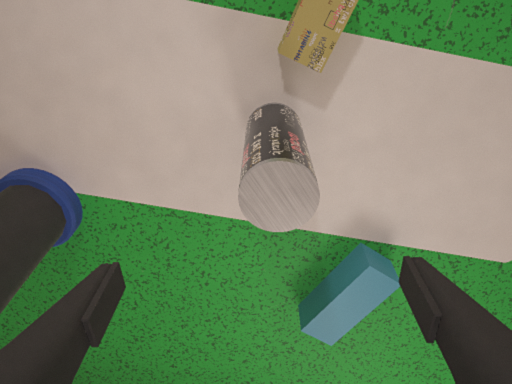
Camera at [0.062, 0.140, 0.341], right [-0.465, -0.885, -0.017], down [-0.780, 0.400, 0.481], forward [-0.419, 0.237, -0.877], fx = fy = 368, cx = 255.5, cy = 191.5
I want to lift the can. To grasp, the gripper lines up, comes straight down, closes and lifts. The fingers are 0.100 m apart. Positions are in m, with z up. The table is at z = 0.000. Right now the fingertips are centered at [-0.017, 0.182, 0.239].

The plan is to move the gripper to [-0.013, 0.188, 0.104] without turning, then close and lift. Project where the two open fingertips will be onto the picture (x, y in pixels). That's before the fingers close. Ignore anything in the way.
[177, 140] and [324, 136]

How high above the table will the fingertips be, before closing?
0.104 m

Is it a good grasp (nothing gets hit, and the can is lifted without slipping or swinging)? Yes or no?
No

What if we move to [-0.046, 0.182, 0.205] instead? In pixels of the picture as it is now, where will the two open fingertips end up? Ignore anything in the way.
[185, 269] and [396, 265]

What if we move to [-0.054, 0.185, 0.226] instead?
[180, 314] and [409, 311]

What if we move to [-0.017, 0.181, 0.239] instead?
[125, 273] and [403, 267]

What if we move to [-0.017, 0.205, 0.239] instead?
[73, 295] and [338, 290]

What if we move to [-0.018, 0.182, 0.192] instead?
[157, 209] and [368, 204]

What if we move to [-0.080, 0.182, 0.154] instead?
[228, 252] and [386, 249]

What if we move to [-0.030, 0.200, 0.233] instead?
[111, 302] and [360, 298]

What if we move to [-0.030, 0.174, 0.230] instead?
[166, 277] and [422, 272]
